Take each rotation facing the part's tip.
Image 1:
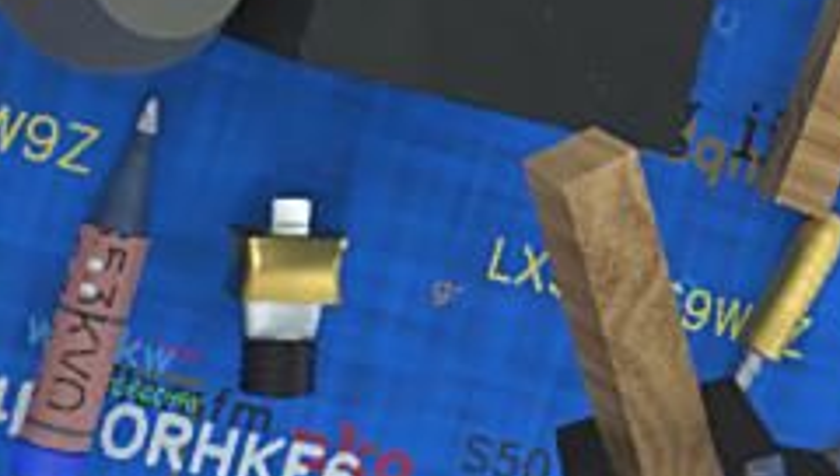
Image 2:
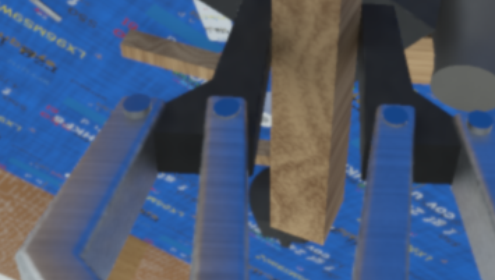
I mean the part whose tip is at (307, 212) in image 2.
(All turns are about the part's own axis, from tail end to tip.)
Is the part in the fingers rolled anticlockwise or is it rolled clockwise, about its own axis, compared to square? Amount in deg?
20° anticlockwise
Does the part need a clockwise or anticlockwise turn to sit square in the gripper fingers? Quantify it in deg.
20° clockwise
